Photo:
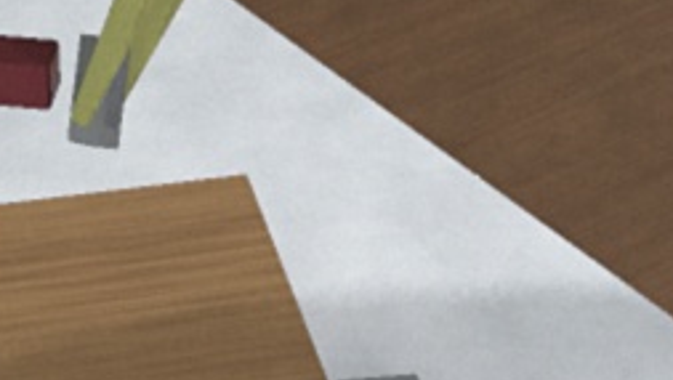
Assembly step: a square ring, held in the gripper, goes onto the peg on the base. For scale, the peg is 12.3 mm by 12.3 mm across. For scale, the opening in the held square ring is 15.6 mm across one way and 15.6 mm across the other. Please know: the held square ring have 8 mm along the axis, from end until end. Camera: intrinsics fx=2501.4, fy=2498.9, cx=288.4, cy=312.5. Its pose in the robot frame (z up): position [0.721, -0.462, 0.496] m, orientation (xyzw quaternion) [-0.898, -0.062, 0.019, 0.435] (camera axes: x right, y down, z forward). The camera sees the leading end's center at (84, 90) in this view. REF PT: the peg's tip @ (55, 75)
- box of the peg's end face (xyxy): [50, 44, 60, 106]
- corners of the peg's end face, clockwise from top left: (59, 44), (60, 82), (51, 106), (50, 68)
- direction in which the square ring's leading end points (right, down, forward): [-0.98, -0.13, 0.12]
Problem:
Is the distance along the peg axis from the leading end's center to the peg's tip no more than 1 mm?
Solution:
no
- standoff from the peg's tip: 7 mm
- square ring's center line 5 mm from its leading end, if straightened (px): (104, 92)
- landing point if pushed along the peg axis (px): (54, 88)
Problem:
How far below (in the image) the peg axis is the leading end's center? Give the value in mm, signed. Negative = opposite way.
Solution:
+3
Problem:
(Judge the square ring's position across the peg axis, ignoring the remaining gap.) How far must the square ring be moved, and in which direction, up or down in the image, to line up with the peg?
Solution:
3 mm up
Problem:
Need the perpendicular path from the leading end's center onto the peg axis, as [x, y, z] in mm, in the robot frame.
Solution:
[0.0, 2.3, 2.2]
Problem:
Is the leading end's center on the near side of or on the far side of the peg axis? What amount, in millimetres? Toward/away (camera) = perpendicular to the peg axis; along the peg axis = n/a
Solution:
Unclear from this view: probably between 8 mm to the near side and 6 mm to the far side. A closer look or another angle would help.
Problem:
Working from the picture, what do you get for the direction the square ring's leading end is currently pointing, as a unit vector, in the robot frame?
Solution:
[-1.00, 0.04, 0.01]
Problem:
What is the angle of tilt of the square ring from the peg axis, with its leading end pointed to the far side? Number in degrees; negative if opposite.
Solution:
+1.8
